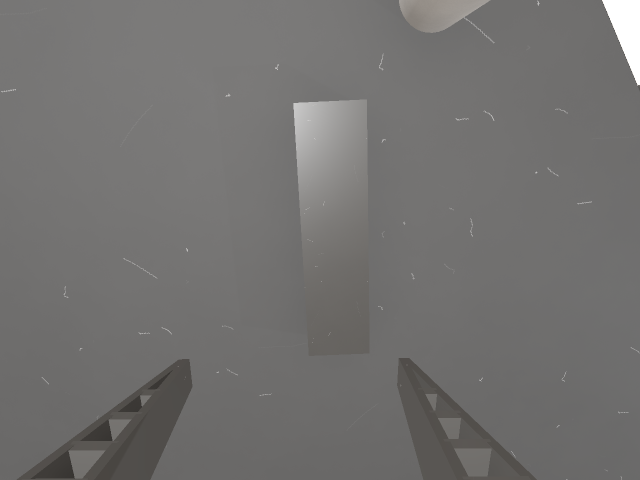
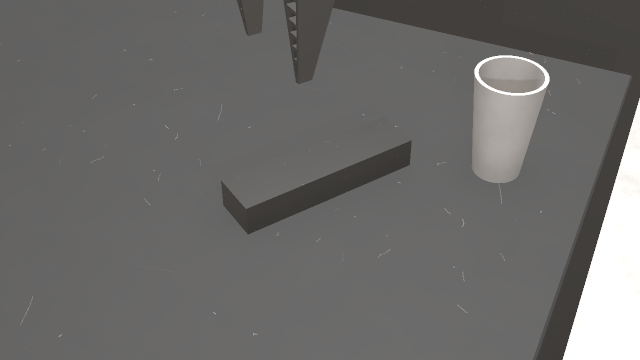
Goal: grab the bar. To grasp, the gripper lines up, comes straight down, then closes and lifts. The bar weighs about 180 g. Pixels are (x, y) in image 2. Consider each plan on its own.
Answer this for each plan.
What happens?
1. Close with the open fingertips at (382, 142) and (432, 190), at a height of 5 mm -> A finger hits the bar on the way in.
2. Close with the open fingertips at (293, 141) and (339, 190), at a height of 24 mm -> It's held firmly, and lifts cleanly.
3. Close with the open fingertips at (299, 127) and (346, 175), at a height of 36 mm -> The fingers miss it, and close on air.
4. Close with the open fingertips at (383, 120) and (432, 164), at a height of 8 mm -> The fingers miss it, and close on air.
